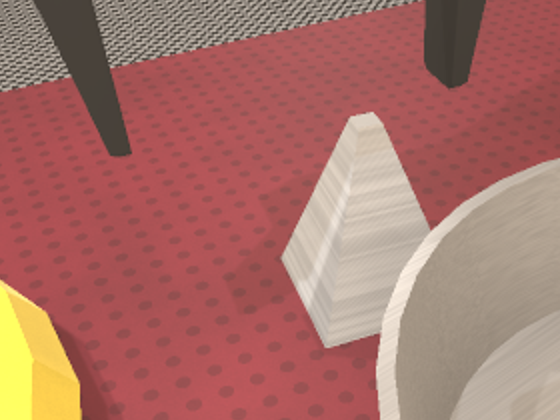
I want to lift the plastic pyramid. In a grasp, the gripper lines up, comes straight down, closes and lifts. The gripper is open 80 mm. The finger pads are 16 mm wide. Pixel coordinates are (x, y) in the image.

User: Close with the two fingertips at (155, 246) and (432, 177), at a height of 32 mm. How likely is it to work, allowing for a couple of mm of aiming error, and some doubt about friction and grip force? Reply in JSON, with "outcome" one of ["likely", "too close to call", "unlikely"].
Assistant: {"outcome": "likely"}
